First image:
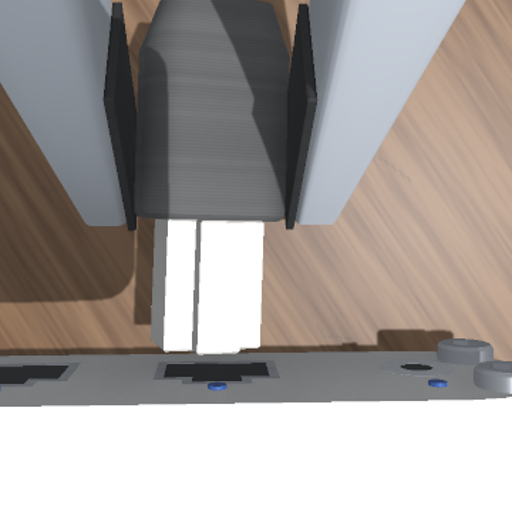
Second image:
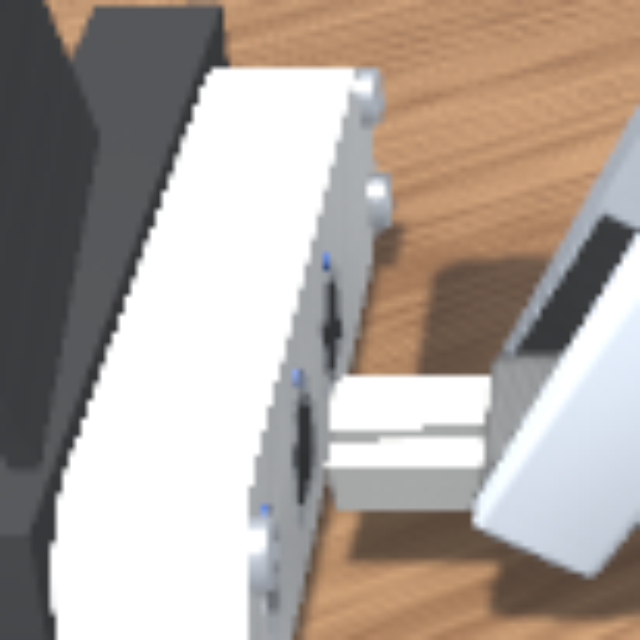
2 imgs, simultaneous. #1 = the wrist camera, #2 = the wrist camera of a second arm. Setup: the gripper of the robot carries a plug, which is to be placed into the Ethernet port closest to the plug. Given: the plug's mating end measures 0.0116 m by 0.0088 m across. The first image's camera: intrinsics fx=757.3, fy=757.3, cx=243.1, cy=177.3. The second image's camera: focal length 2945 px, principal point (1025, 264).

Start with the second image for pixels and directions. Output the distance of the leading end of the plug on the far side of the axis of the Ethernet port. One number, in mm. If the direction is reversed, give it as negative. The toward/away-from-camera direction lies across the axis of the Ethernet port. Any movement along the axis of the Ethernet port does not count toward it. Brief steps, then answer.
The second image: tip at (337, 444), Ethernet port at (304, 453)
The first image: tip at (204, 344), Ethernet port at (216, 370)
Let g be the gap along the axis, d the offset away from the second image's camera, and s the offset downward in the second image
s ≈ -0.7 mm
In the second image it looks 3.1 mm out along the axis: 0.99 g + 0.15 d = 3.1
In the first image it looks -1.4 mm across the axis (right is positive): -0.85 d + 0.52 s = -1.4
Solving: g = 2.9 mm, d = 1.2 mm
=> 1.2
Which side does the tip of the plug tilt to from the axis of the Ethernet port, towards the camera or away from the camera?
Away
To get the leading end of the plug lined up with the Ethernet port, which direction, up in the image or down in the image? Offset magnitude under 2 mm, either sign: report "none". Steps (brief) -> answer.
Tip at (337, 444), Ethernet port at (304, 453)
Gap along the axis ≈ 3.0 mm
Pushed straight in, it lands at (306, 445)
Its miss has a component of 7.5 px up in the image
Scale that way ≈ 10.14 px/mm
Offset = 7.5 / 10.14 = 0.7 mm
=> none
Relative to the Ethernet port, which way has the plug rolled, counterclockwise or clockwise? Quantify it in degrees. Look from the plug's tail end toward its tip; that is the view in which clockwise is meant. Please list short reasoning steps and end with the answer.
Across its tip, its midline runs from (330, 489) to (344, 401)
Matched to the Ethernet port, that would run from (328, 476) to (346, 414)
So it's rolled about 17° counterclockwise
=> Counterclockwise, 17°
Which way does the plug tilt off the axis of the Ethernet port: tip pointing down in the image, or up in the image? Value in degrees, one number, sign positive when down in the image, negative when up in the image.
-1
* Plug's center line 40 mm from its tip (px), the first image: (215, 11)
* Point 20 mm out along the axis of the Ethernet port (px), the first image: (216, 201)
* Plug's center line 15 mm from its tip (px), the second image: (491, 442)
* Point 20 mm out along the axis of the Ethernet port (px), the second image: (512, 447)
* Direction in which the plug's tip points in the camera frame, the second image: [-1.00, 0.01, -0.06]
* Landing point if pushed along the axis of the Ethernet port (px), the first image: (204, 370)
